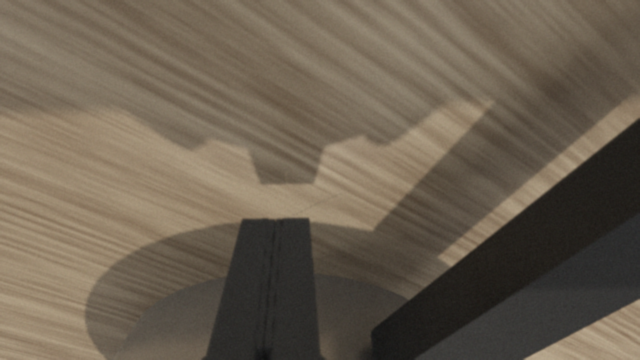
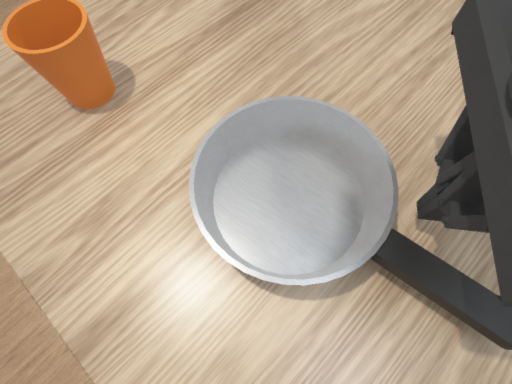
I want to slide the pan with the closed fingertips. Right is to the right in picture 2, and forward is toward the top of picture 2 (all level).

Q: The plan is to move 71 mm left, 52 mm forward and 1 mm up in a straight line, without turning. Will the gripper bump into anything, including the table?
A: Yes.
